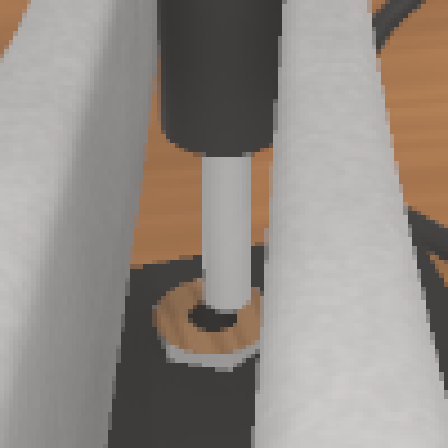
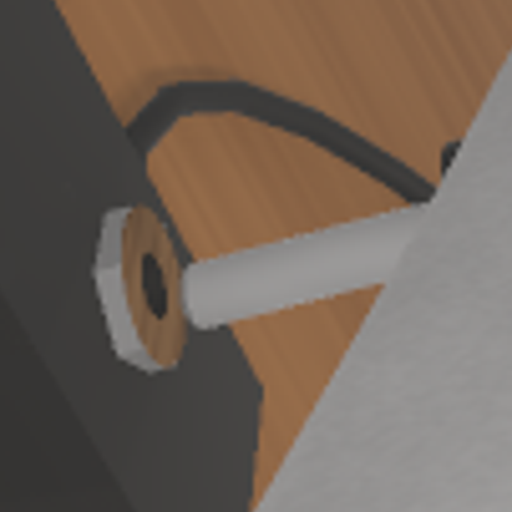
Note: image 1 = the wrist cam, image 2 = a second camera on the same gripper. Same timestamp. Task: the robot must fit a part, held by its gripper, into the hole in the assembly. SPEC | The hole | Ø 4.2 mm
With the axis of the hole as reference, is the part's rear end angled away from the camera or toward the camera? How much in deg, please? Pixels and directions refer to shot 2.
0.0°
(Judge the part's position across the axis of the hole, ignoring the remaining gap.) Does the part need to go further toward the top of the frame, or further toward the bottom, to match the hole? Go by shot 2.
Further toward the top
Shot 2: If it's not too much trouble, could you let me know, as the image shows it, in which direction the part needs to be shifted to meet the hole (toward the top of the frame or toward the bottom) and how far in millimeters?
Toward the top of the frame, 1.3 mm
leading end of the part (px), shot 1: [227, 301]
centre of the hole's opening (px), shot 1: [213, 315]
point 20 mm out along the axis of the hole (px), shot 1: [210, 115]
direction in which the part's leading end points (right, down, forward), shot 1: [-0.02, 0.90, 0.44]
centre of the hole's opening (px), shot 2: [153, 285]
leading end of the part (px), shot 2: [187, 299]
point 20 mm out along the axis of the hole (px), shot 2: [463, 204]
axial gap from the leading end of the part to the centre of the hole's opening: 0.19 cm
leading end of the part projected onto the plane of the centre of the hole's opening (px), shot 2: [158, 306]
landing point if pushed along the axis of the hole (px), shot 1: [227, 319]
